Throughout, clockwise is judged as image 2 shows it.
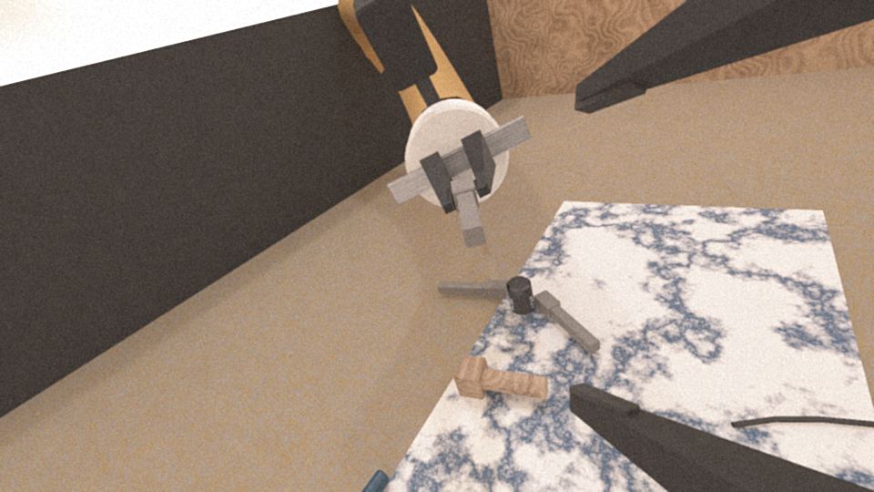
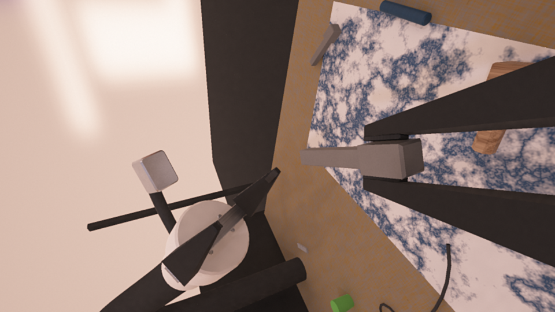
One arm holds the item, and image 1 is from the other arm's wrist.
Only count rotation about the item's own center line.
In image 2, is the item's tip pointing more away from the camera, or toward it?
away
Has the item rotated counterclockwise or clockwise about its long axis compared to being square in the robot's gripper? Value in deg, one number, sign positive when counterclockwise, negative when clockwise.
12
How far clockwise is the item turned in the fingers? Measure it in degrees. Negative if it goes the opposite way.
-12
